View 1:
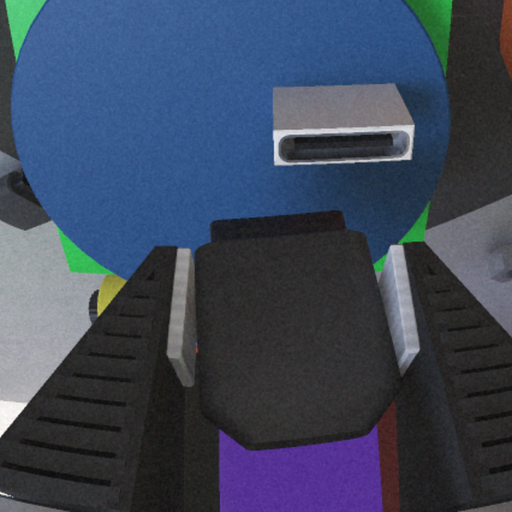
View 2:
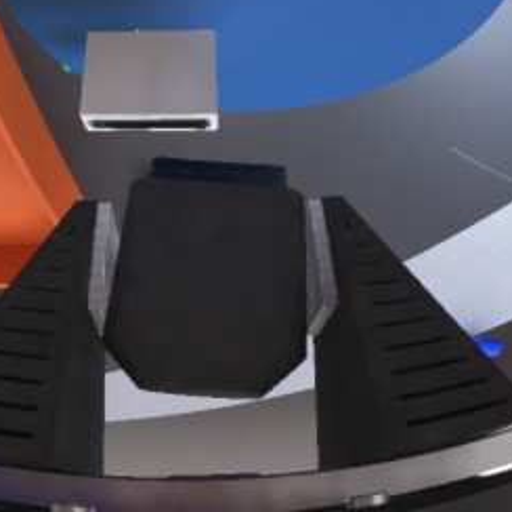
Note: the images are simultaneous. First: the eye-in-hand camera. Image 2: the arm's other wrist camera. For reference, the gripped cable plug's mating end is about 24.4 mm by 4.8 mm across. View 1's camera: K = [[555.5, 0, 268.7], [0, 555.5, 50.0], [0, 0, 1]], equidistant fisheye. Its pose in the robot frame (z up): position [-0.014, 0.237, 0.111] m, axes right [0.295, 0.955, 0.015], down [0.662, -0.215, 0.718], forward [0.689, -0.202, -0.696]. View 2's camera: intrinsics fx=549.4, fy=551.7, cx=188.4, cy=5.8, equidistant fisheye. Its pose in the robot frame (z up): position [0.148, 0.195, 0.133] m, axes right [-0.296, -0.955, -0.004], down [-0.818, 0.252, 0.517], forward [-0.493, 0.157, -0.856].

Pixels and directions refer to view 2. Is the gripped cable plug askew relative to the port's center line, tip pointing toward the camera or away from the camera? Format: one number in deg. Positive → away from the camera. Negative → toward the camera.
16.7

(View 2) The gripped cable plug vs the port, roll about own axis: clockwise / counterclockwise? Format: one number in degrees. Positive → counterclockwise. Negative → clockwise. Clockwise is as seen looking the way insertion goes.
-1.2

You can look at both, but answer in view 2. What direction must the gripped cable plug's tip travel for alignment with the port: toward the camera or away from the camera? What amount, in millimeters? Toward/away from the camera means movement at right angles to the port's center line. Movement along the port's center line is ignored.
8.8 mm away
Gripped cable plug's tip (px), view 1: (276, 222)
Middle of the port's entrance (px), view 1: (344, 146)
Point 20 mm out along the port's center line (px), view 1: (359, 208)
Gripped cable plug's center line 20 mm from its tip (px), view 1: (290, 320)
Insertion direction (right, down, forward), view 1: [0.00, -0.36, 0.93]
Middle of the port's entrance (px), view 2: (149, 124)
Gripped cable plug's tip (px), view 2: (219, 168)
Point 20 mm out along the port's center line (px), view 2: (147, 220)
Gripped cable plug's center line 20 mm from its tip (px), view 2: (211, 268)
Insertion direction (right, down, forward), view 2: [-0.01, -0.83, 0.56]
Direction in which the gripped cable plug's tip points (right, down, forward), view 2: [0.10, -0.63, 0.77]
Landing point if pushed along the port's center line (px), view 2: (217, 106)
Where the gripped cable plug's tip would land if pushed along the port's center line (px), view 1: (275, 184)

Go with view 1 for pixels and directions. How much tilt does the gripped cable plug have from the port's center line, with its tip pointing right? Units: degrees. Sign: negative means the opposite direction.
-3.6

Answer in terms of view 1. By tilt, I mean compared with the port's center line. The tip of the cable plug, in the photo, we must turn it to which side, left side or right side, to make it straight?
right

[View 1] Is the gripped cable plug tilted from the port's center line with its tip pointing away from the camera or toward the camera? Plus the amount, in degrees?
17.3° toward

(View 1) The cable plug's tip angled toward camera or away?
toward
